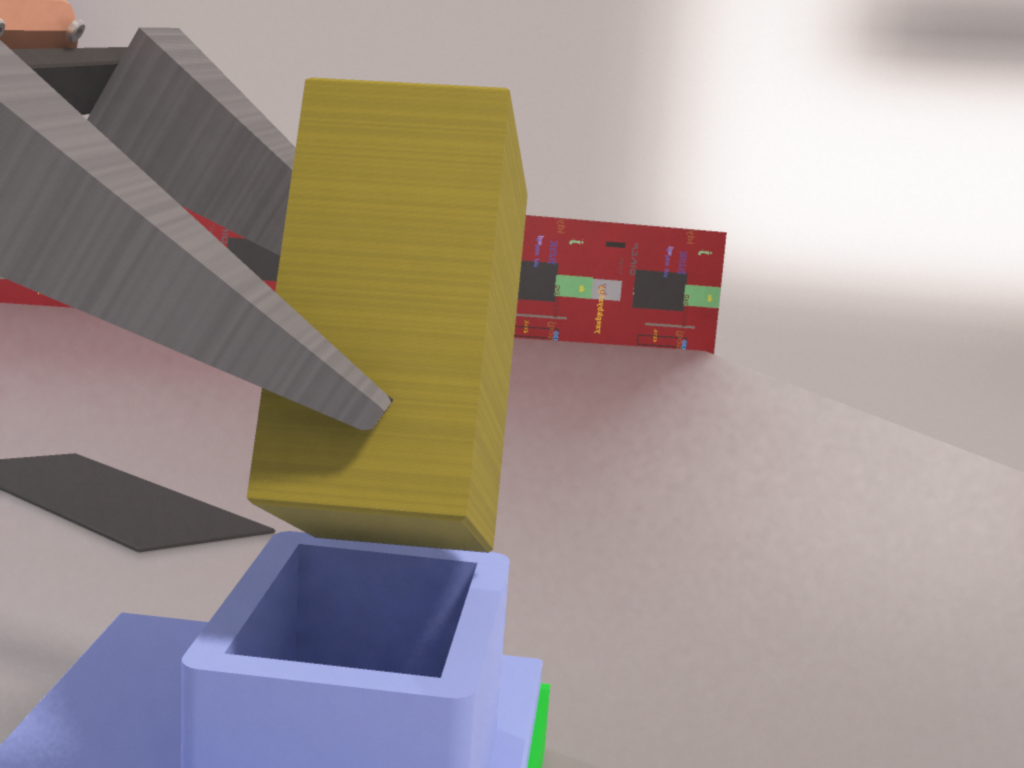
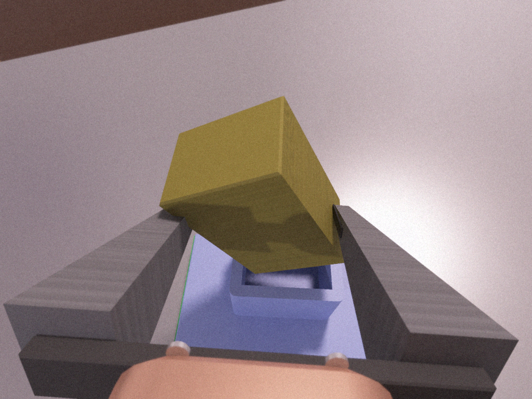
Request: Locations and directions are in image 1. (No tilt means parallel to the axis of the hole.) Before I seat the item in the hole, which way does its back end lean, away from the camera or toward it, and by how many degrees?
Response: Away from the camera, by 28 degrees.

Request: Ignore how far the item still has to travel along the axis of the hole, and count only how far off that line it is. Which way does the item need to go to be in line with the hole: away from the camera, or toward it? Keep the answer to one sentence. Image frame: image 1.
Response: It needs to go away from the camera.

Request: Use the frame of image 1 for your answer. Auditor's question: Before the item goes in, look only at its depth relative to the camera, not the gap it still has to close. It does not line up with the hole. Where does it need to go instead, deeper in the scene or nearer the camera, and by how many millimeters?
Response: Deeper in the scene, 5 mm

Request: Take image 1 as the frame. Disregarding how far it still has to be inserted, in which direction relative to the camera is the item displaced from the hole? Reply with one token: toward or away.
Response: toward

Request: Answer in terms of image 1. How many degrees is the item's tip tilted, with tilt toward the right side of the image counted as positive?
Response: -4°

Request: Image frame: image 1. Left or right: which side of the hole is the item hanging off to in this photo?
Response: right

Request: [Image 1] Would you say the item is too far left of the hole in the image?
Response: No

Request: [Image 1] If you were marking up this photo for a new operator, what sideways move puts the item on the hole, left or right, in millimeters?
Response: Left, 3 mm
